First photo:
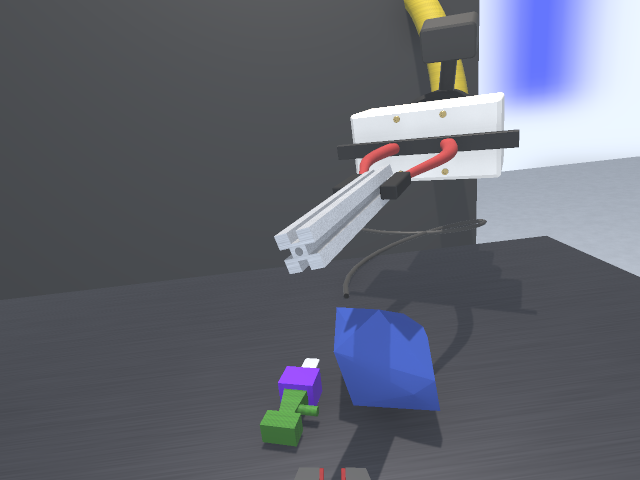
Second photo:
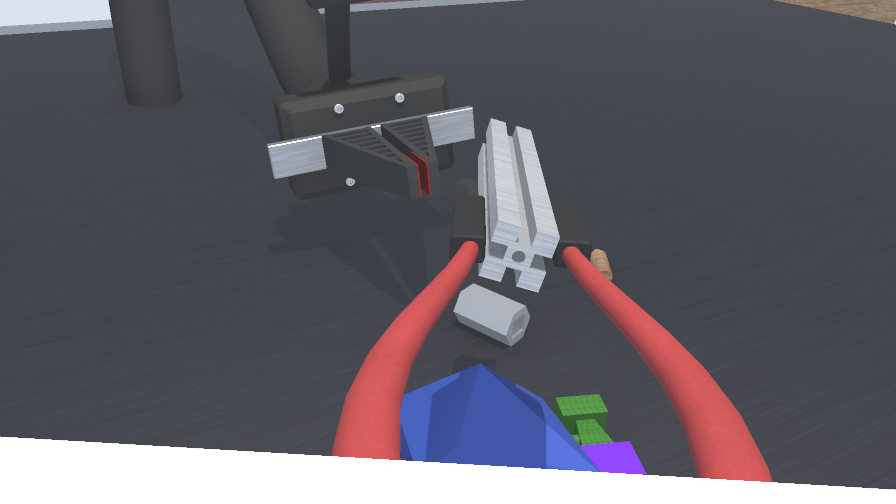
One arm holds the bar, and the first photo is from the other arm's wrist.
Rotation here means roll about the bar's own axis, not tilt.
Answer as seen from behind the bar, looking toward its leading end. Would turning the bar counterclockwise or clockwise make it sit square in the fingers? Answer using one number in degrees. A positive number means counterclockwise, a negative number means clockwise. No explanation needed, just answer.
14

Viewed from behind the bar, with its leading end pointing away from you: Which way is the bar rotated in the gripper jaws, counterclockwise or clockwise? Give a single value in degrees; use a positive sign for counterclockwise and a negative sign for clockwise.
-14

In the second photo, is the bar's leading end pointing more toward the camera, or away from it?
away

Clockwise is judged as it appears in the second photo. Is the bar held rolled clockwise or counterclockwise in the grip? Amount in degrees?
14 degrees clockwise

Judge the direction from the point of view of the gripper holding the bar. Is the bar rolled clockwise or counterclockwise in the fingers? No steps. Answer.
clockwise
